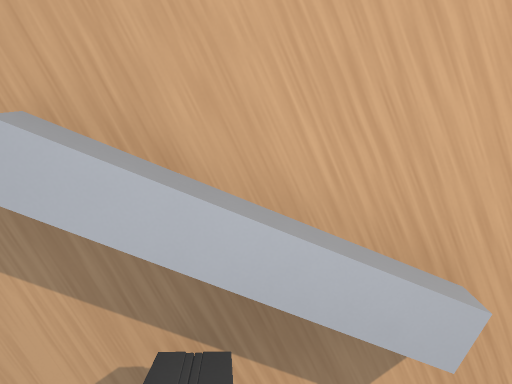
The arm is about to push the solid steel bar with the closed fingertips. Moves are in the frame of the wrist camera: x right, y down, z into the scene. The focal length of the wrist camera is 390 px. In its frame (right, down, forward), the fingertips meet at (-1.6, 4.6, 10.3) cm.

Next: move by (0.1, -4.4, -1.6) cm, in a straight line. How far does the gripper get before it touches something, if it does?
About 2.0 cm

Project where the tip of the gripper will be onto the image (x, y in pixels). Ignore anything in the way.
(189, 203)

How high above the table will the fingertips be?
1.2 cm
